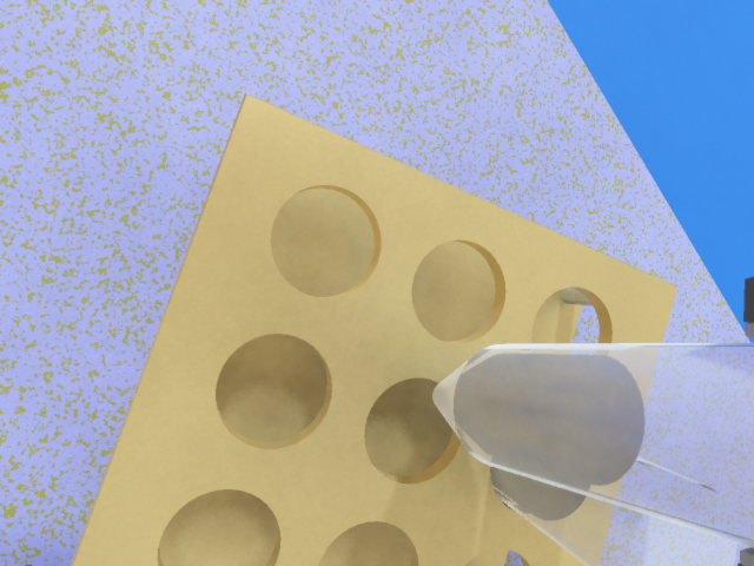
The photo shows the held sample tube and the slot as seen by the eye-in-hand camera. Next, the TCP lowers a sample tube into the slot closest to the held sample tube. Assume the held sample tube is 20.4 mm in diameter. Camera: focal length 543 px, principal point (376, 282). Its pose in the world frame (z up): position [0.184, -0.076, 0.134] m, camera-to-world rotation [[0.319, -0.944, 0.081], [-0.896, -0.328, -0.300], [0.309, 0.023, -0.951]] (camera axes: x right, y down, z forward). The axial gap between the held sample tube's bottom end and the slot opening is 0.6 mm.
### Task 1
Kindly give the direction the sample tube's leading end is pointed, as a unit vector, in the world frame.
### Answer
[-0.17, 0.10, -0.98]
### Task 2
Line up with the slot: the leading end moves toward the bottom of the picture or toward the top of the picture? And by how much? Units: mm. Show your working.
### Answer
Leading end at (443, 395), slot at (415, 430)
Gap along the axis ≈ 0.6 mm
Pushed straight in, it lands at (441, 395)
Its miss has a component of 33.4 px toward the top of the picture
Scale that way ≈ 5.0 px/mm
Offset = 33.4 / 5.0 = 6.7 mm
Answer: down, 6.7 mm
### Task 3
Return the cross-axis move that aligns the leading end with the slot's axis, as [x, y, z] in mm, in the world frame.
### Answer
[-8.2, 3.2, 0.0]
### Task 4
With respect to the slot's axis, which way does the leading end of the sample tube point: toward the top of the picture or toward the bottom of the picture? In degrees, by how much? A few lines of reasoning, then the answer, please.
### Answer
Leading end at (443, 395)
50 mm back along its center line: (679, 430)
If it were straight, that would be at (634, 494)
The difference has a component of 54.1 px toward the top of the picture
At about 8.68 px/mm, that's 54.1 / 8.68 = 6.2 mm
Its back end leans asin(6.2 / 50) = 7° that way, so its leading end points toward the bottom of the picture
Answer: down, 7°
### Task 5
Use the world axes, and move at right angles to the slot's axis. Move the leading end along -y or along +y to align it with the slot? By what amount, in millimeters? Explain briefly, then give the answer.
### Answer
Move right ≈ -5.8 mm, along [0.34, -0.94, 0.00]
Move toward the bottom of the picture ≈ 6.7 mm, along [-0.94, -0.34, 0.00]
y: -5.8 × -0.94 + 6.7 × -0.34 = 3.2 mm
Answer: +y, 3.2 mm
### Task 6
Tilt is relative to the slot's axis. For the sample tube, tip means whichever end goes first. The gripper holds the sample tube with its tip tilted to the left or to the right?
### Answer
The tip is tilted to the left.
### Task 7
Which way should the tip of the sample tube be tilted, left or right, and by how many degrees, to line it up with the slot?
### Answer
Right, 9 degrees
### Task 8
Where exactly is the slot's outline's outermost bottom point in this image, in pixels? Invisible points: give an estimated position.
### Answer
(415, 483)
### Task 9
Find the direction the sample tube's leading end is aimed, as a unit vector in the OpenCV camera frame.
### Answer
[-0.44, 0.10, 0.89]
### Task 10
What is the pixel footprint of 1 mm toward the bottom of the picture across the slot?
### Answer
5.0
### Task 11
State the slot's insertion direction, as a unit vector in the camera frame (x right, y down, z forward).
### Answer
[-0.31, -0.02, 0.95]
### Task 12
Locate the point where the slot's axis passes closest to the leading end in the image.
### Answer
(416, 431)
